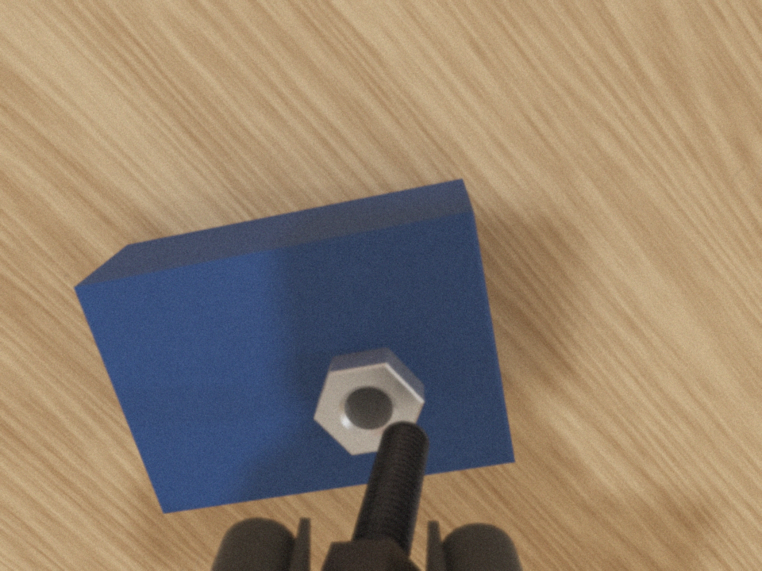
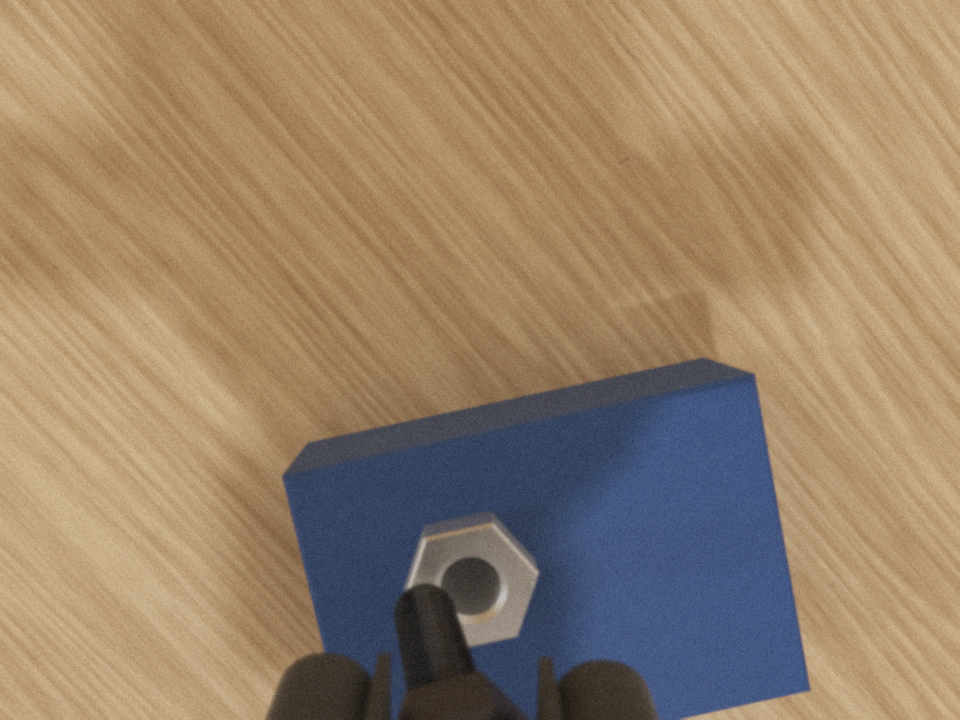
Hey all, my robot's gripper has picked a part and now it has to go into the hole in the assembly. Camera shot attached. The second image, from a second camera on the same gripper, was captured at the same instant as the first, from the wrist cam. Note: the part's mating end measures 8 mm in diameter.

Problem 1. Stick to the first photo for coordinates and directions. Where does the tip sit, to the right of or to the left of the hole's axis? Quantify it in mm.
6.4 mm right
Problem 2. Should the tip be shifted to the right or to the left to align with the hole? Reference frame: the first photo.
left
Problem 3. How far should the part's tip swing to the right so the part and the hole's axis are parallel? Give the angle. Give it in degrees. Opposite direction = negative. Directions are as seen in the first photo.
-7
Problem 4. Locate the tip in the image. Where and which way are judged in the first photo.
(405, 441)
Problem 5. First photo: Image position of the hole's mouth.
(368, 411)
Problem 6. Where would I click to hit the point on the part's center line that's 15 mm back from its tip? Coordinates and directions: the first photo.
(391, 500)
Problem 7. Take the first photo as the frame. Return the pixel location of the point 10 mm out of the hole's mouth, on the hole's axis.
(364, 445)
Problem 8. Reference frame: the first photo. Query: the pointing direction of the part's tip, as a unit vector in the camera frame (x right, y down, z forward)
[0.17, -0.35, 0.92]
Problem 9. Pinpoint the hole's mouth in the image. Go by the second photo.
(471, 588)
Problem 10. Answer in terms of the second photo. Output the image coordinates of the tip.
(423, 611)
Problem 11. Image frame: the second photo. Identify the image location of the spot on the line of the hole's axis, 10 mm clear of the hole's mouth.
(473, 617)
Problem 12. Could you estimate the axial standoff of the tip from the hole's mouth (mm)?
8.2
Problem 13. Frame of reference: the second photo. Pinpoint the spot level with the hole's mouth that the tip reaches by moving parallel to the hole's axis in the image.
(424, 588)
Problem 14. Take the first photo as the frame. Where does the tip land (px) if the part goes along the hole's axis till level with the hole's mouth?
(405, 413)
